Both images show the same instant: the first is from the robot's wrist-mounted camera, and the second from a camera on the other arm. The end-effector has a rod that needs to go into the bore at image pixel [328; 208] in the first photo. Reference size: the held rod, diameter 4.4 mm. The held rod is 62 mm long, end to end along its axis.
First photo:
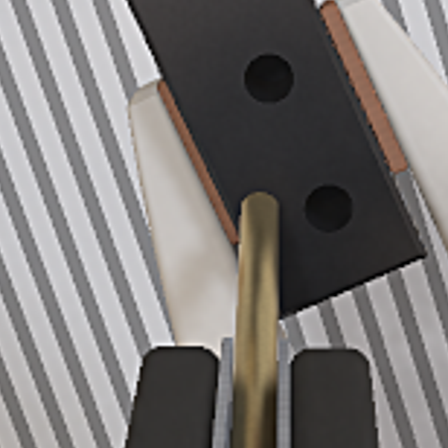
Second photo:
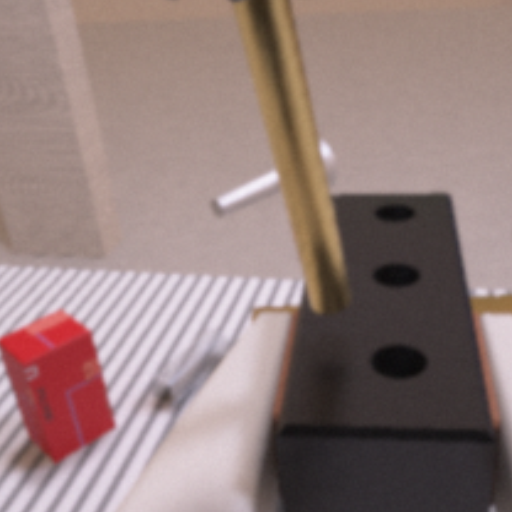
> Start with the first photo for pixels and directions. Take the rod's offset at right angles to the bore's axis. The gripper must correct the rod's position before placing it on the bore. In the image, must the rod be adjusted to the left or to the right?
To the right
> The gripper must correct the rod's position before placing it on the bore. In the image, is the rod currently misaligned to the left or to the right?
To the left
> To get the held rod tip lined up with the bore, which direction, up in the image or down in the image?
Down
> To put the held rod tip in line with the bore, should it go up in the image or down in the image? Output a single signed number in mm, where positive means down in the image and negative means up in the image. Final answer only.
1.0
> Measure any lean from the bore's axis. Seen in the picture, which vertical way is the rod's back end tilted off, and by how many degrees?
Down, 15°
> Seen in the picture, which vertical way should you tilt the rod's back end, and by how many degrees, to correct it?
Up, 15°
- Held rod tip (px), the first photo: (259, 208)
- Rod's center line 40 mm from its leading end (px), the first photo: (254, 412)
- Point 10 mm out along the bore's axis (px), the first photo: (331, 228)
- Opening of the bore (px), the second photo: (398, 361)
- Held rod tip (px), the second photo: (330, 299)
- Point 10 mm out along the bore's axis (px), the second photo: (399, 278)
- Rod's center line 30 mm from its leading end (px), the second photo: (270, 40)
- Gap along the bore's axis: 4.8 mm
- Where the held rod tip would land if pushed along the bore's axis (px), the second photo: (332, 335)
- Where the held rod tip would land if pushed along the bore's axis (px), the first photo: (260, 199)
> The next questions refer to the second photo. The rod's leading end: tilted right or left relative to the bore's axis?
Right
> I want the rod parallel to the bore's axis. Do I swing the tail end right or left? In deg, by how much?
Right, 7°
